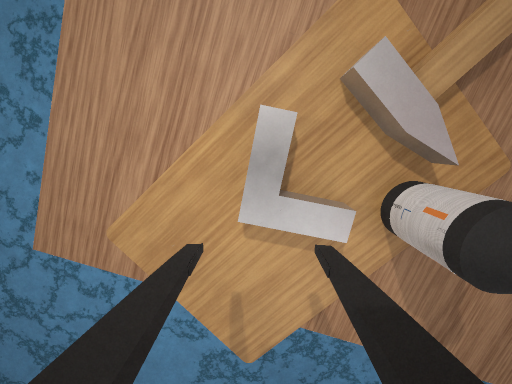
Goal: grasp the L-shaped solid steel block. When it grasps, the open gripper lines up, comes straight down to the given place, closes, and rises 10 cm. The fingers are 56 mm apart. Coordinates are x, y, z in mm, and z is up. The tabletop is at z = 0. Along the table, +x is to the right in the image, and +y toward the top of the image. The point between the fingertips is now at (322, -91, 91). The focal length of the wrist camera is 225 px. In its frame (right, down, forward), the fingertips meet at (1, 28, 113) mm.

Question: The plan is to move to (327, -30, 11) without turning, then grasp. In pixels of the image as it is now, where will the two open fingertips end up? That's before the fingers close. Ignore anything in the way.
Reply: (229, 132) and (299, 133)

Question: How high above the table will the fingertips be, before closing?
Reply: 11 mm

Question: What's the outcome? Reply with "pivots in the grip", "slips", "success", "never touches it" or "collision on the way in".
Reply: pivots in the grip

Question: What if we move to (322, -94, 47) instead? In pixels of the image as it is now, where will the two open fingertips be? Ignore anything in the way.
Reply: (218, 224) and (299, 225)

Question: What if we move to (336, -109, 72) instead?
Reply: (234, 262) and (327, 263)

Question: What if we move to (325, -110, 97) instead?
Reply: (206, 289) and (319, 291)

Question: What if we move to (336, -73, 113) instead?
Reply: (221, 231) and (364, 232)
